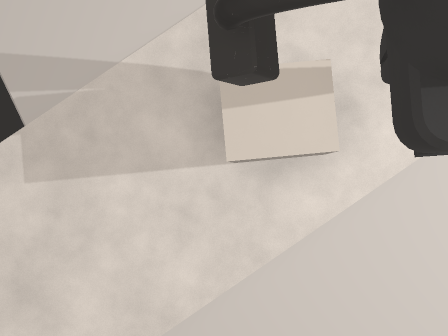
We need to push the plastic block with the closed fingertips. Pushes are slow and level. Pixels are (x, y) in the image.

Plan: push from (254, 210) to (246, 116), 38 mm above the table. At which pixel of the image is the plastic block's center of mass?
(277, 116)

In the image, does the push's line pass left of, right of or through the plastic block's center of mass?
Left of it

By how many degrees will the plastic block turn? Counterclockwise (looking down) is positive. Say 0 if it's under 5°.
-41
